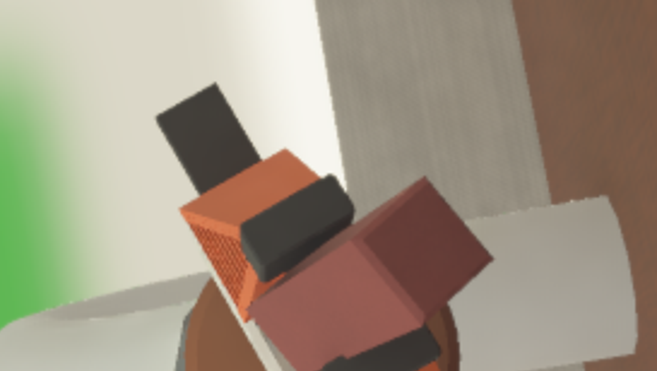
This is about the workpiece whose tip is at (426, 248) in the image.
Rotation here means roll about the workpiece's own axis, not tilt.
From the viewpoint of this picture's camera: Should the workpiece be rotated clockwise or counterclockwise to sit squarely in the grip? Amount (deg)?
12.7° clockwise
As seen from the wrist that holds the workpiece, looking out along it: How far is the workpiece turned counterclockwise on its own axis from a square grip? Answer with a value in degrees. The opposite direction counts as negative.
-12.7
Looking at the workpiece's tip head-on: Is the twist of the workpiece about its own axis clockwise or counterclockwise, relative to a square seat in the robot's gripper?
counterclockwise
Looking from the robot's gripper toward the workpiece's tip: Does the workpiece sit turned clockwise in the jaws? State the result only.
yes
